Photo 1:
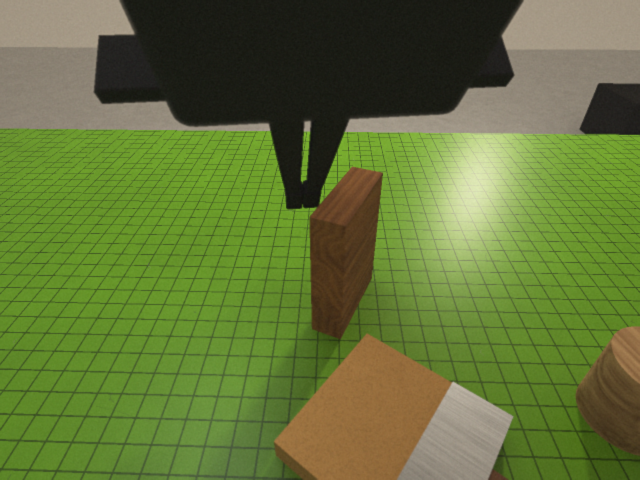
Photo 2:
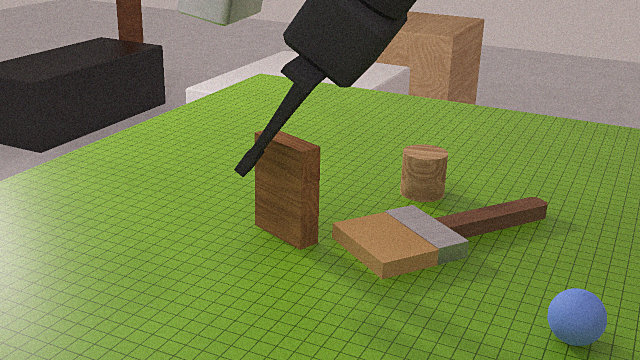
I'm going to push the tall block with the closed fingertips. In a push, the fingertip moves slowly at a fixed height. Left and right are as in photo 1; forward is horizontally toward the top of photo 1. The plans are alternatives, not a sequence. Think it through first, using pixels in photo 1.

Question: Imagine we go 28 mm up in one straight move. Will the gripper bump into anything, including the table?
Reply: Path of the gripper's tip: (302, 201) to (300, 154)
Height above the table: 55 mm to 83 mm
Nothing is in the way.
Answer: No

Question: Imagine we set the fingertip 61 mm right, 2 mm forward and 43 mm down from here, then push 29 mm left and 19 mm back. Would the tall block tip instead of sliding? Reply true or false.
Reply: Center of mass: (346, 253)
Path: (402, 259) to (358, 280)
The push is 12 mm up, and the edge of the base is 10 mm past the center of mass.
Tipping takes table friction over about 0.8, and most tables have less.
Answer: false
